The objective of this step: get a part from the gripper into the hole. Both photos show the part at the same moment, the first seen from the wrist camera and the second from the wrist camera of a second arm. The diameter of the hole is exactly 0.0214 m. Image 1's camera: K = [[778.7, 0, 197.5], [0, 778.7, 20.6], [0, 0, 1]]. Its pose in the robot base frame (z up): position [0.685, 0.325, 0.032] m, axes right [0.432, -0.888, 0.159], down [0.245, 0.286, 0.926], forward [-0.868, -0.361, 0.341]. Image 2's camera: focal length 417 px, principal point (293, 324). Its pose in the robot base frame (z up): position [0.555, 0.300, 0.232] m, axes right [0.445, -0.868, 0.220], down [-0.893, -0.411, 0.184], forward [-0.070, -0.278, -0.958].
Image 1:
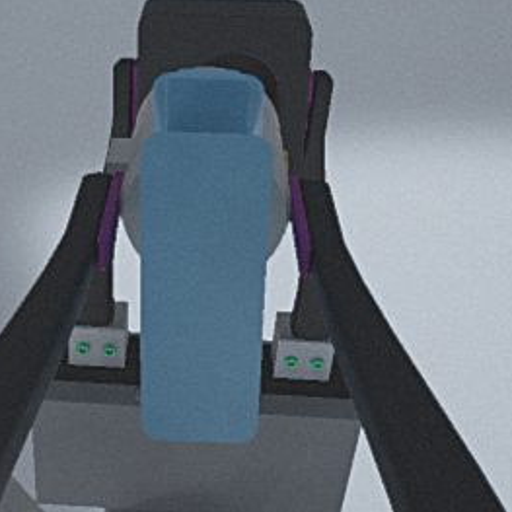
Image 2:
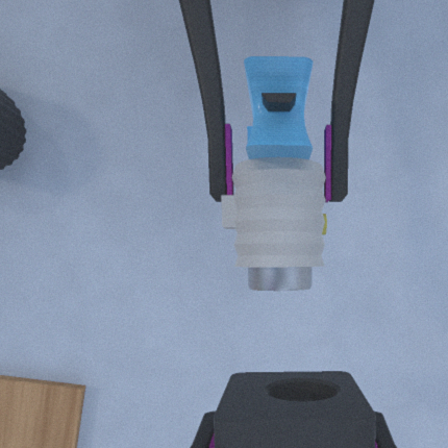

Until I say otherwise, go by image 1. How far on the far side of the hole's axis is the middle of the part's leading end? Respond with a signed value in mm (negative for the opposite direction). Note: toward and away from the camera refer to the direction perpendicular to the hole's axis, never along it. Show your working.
Image 1: tip at (207, 118), hole at (234, 96)
Image 2: tip at (280, 288), hole at (302, 388)
Let g be the gap along the axis, d the offset away from image 1's camera, and s the offset to the right in image 1
s ≈ -6.1 mm
In image 1 it looks 4.3 mm out along the axis: 0.4 g + 0.91 d + 0.04 s = 4.3
In image 2 it looks 30.9 mm out along the axis: 0.95 g - 0.3 d + 0.03 s = 30.9
Solving: g = 30.1 mm, d = -8.2 mm
Final answer: -8.2
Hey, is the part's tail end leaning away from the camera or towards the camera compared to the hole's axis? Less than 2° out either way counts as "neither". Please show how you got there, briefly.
If it were straight, the part would be seen about 25° from end-on
It's seen about 25° from end-on
Its tail end leans 25 - 25 = 0°
Final answer: neither
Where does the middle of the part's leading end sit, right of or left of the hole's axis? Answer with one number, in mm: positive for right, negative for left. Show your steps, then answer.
Tip at (207, 118), hole at (234, 96)
Gap along the axis ≈ 30.0 mm
Pushed straight in, it lands at (209, 64)
Its miss has a component of 25.3 px left
Scale that way ≈ 4.16 px/mm
Offset = 25.3 / 4.16 = 6.1 mm
Final answer: -6.1
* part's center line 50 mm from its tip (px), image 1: (203, 271)
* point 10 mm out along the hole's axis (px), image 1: (235, 113)
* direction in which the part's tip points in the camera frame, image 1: [0.02, -0.31, 0.95]
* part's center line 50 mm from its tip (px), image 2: (278, 118)
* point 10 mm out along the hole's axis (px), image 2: (302, 356)
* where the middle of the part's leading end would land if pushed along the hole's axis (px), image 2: (281, 381)
